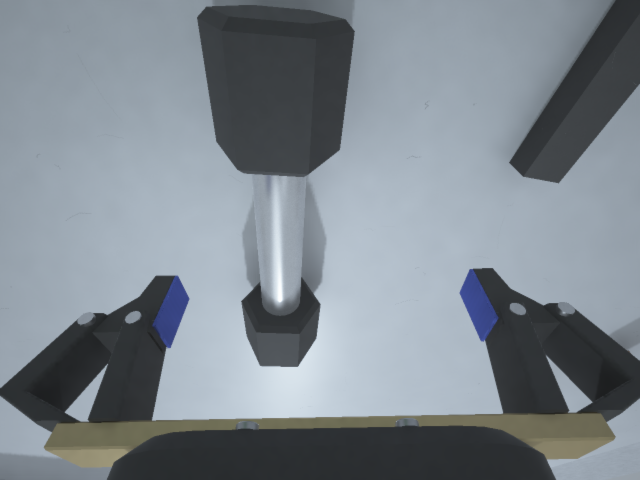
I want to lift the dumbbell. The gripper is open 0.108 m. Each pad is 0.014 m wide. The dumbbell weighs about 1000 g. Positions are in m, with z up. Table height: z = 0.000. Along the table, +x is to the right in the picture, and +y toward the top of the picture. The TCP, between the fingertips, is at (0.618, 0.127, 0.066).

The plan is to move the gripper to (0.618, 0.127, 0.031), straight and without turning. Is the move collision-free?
Yes.

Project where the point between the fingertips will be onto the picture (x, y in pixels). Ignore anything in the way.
(322, 227)

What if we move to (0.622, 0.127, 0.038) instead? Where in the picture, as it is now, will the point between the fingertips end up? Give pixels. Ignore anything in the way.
(333, 237)

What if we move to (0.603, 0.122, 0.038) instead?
(291, 243)
